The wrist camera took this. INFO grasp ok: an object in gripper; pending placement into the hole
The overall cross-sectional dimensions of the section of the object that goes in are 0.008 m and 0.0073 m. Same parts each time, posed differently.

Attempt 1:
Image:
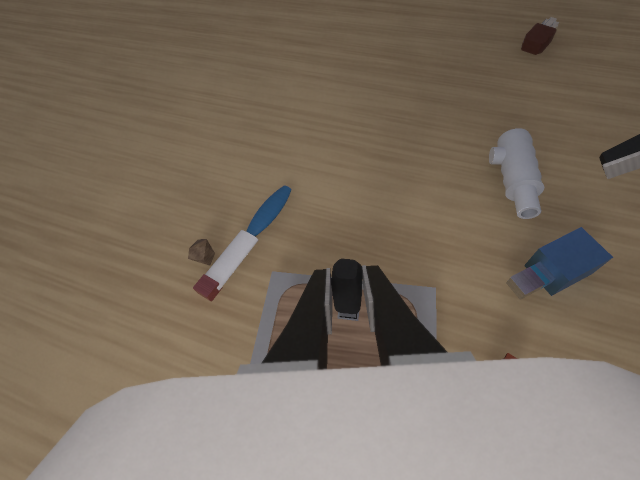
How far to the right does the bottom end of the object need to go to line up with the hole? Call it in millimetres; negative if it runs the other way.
0

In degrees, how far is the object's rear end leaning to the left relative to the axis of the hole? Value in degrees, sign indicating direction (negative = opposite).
-0.2

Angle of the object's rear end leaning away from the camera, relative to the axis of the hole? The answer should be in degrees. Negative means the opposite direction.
0.0

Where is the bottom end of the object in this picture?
x=348, y=309

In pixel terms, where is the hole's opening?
x=348, y=310

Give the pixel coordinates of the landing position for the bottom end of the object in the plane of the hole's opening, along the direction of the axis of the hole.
x=348, y=310

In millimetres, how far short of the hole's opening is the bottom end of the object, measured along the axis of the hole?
0 mm

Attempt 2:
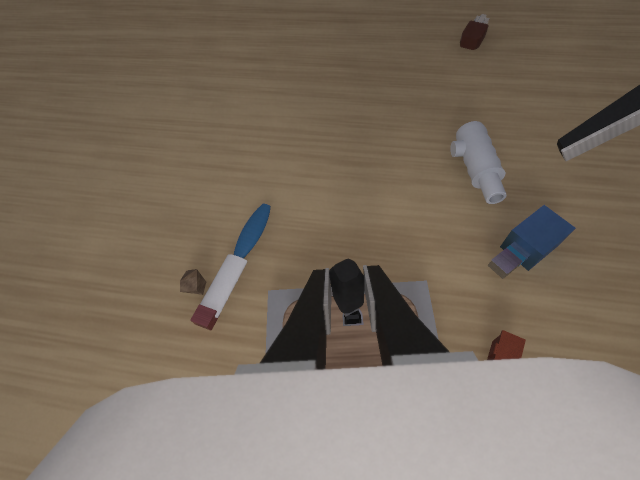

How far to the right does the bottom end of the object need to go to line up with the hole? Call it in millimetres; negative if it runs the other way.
+2

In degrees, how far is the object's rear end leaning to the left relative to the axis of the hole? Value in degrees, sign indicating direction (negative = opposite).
+1.1

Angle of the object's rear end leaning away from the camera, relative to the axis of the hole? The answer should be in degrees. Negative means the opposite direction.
-2.5

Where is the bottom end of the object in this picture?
x=349, y=306

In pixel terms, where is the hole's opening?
x=352, y=316

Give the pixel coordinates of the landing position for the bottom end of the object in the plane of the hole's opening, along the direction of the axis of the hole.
x=349, y=312

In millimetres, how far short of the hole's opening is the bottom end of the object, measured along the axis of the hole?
9 mm

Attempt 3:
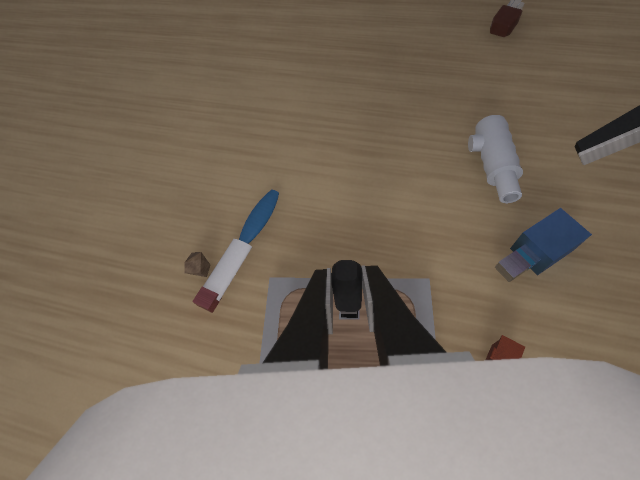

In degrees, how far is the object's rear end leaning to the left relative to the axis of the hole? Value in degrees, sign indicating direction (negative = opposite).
0.0

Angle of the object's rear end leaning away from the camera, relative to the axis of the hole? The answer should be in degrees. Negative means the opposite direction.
+0.1

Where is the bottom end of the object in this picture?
x=349, y=307

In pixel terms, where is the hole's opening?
x=349, y=310

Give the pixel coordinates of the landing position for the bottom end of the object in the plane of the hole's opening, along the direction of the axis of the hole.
x=349, y=310

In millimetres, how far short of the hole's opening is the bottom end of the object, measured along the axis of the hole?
6 mm

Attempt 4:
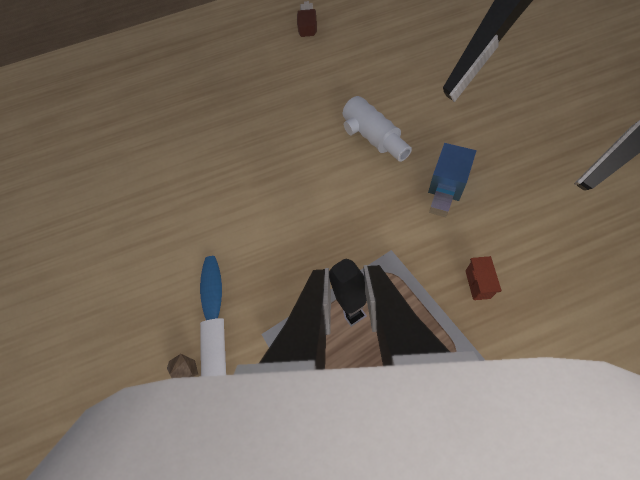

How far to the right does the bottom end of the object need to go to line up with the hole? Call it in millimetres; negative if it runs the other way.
0

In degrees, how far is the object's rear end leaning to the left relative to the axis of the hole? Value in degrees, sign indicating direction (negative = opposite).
+3.1

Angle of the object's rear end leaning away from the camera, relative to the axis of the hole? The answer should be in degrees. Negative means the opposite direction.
-0.2

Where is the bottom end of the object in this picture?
x=352, y=306

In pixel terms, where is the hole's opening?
x=353, y=314

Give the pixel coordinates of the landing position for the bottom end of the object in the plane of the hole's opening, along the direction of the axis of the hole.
x=353, y=314

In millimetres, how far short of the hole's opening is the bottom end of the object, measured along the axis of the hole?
14 mm

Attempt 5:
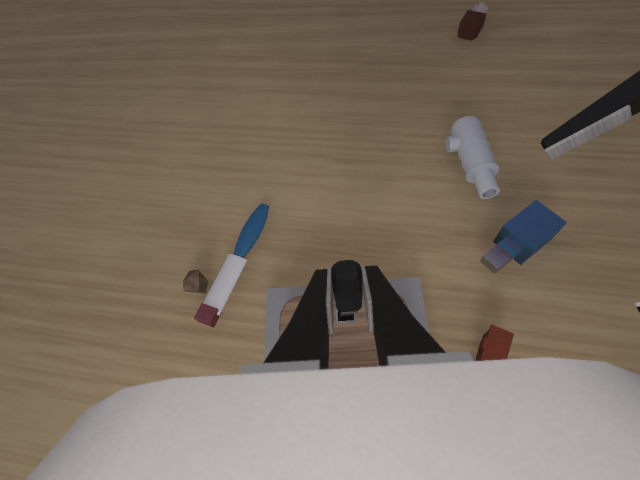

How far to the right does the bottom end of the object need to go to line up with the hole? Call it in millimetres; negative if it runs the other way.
-2

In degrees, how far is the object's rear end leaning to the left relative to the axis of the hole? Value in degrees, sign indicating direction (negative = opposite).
-1.1

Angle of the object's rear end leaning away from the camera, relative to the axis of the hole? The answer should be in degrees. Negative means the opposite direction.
-0.6

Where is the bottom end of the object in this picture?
x=349, y=306

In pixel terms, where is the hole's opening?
x=345, y=313

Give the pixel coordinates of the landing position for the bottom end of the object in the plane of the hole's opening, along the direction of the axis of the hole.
x=350, y=315

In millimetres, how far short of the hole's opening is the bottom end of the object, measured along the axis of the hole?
15 mm
